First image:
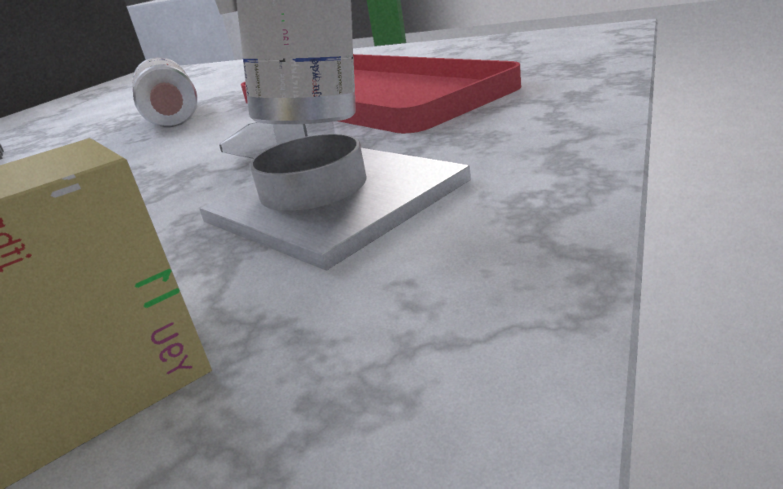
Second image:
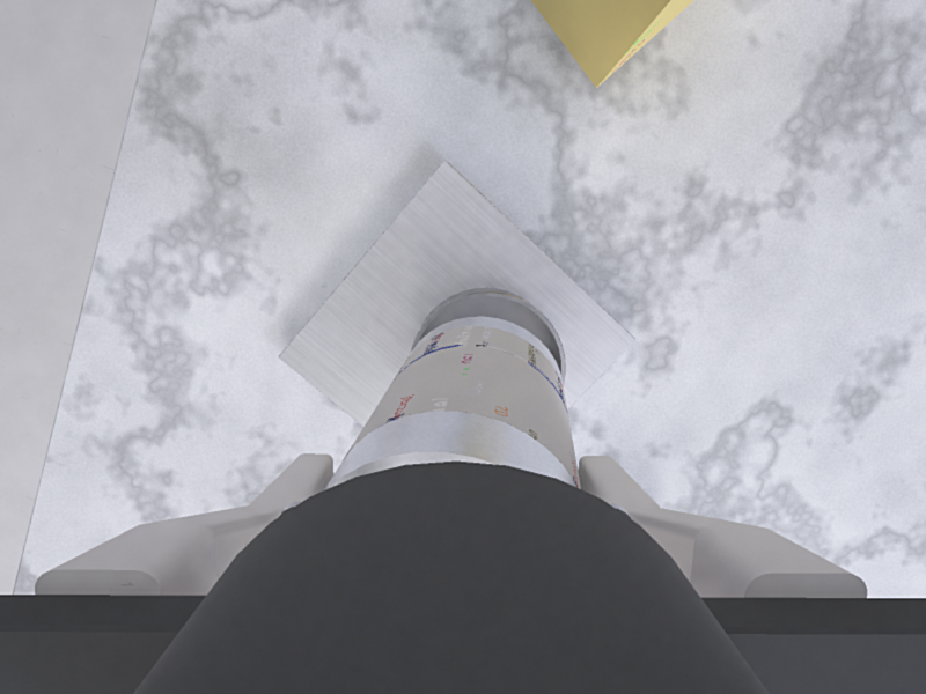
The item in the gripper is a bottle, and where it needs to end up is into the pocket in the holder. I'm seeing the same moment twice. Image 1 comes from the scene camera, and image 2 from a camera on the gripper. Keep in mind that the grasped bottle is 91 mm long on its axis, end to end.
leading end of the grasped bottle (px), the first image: [303, 117]
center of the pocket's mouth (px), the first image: [304, 152]
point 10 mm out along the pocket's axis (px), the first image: [300, 133]
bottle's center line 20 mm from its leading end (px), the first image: [300, 74]
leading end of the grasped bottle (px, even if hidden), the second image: [481, 391]
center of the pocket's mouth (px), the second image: [487, 370]
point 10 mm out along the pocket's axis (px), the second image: [488, 378]
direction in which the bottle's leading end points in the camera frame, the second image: [0.12, -0.34, 0.93]
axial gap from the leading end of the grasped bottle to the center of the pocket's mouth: 17 mm
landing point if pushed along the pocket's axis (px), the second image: [479, 378]
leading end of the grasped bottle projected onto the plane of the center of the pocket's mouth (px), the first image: [311, 149]
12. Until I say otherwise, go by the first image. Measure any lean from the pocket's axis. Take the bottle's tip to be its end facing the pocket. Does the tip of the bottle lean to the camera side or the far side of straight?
It leans to the camera side, by 7°.
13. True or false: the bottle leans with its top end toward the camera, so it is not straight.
False
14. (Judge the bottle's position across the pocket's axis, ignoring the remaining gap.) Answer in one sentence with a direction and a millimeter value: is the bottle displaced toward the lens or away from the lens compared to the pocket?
It is displaced 2 mm away from the lens.
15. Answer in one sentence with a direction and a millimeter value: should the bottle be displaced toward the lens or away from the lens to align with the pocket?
It should be displaced 2 mm toward the lens.
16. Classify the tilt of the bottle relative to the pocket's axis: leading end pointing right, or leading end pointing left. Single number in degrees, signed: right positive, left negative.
-9
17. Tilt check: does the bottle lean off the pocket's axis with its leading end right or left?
left
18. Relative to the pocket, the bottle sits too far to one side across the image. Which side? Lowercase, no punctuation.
right
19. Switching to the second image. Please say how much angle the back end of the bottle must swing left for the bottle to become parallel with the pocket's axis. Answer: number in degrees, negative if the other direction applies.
-7
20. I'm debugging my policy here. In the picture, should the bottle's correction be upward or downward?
Upward
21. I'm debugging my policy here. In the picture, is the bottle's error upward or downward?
Downward
